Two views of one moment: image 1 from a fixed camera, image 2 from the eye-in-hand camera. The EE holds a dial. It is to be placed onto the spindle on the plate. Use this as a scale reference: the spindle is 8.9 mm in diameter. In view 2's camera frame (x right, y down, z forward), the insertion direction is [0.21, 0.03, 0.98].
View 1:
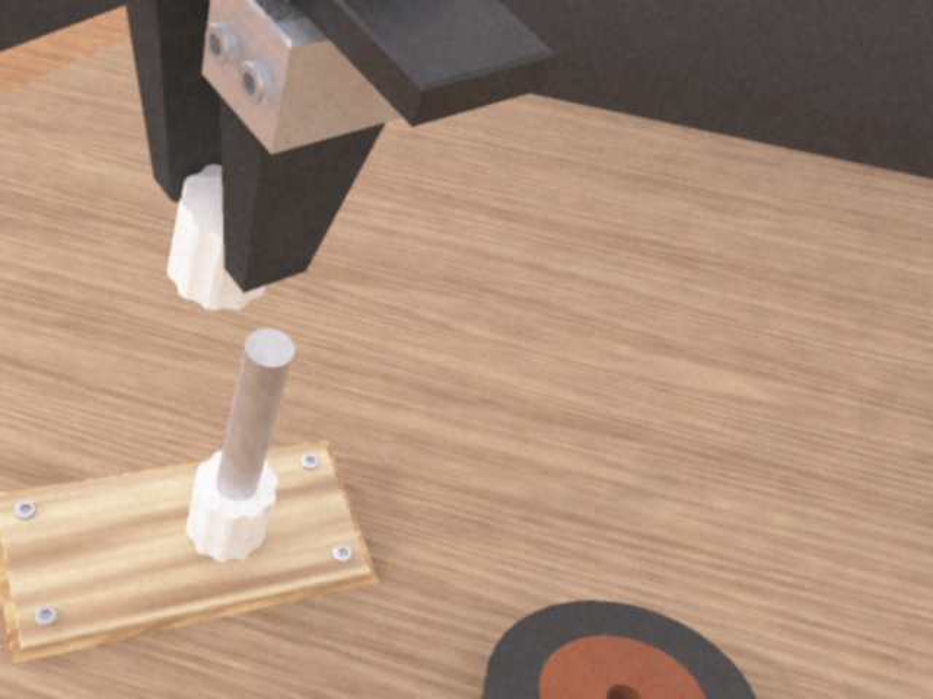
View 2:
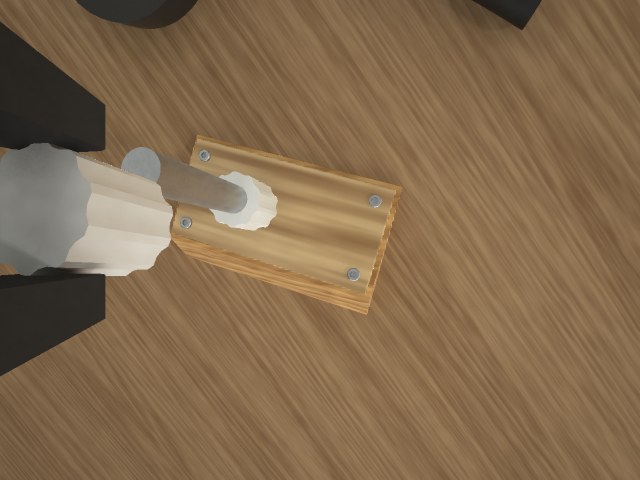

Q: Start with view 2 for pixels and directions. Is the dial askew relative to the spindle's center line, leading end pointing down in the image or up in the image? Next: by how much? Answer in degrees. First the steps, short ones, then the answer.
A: Leading end at [127, 224]
10 mm back along its center line: [82, 216]
If it were straight, that would be at [82, 219]
The difference has a component of 3.6 px up in the image
At about 6.87 px/mm, that's 3.6 / 6.87 = 0.5 mm
Its back end leans asin(0.5 / 10) = 3° that way, so its leading end points down in the image
Answer: Down, 3°
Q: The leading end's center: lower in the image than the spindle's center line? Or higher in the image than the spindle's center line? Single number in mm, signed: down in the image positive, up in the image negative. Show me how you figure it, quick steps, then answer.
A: Leading end at [127, 224], spindle at [140, 169]
Gap along the axis ≈ 10.7 mm
Pushed straight on, it lands at [163, 228]
Its miss has a component of 52.5 px down in the image
Scale that way ≈ 5.09 px/mm
Offset = 52.5 / 5.09 = 10.3 mm
Answer: 10.3
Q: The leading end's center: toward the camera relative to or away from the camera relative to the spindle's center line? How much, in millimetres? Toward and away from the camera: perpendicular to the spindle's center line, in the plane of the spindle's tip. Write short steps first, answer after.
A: View 2: leading end at [127, 224], spindle at [140, 169]
View 1: leading end at [218, 272], spindle at [269, 347]
Let g be the gap along the axis, d the offset away from view 2's camera, and s the offset downward in view 2
s ≈ 10.3 mm
In view 2 it looks -0.5 mm out along the axis: 0.6 g + 0.8 d - 0.08 s = -0.5
In view 1 it looks -11.8 mm across the axis (right is positive): 0.87 d - 0.5 s = -11.8
Solving: g = 10.7 mm, d = -7.6 mm
Answer: Toward, 7.6 mm
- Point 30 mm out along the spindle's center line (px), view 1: [297, 232]
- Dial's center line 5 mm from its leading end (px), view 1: [222, 253]
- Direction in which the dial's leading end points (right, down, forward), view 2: [0.21, 0.08, 0.97]
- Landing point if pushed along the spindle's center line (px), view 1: [211, 311]
